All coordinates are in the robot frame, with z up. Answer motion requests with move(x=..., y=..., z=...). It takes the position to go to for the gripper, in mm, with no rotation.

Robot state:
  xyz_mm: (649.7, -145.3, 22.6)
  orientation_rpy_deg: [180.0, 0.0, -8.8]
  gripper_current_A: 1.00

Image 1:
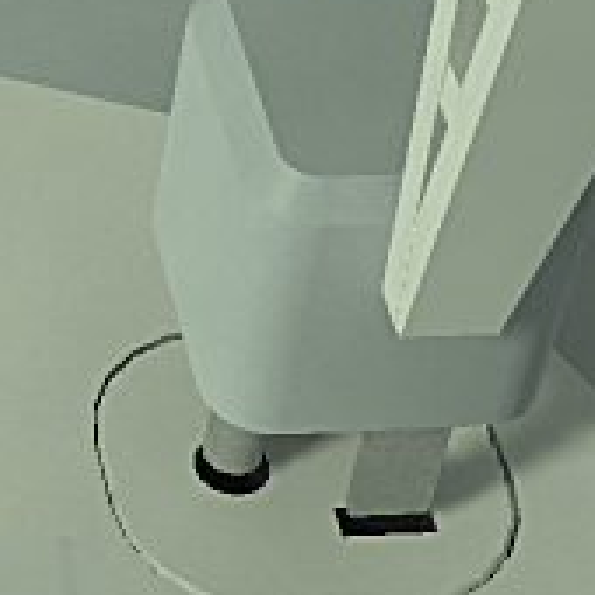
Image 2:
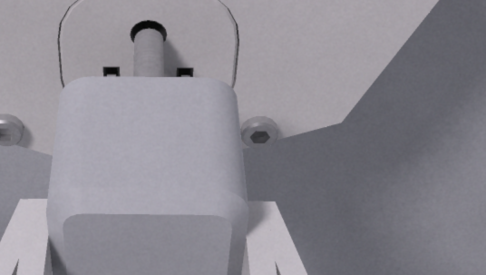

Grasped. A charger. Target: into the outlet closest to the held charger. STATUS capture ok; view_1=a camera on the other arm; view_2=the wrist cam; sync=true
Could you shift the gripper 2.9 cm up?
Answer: move(x=649.7, y=-145.3, z=51.6)
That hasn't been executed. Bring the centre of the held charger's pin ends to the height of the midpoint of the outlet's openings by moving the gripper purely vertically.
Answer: move(x=649.7, y=-145.3, z=21.5)
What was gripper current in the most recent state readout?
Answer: 1.00 A
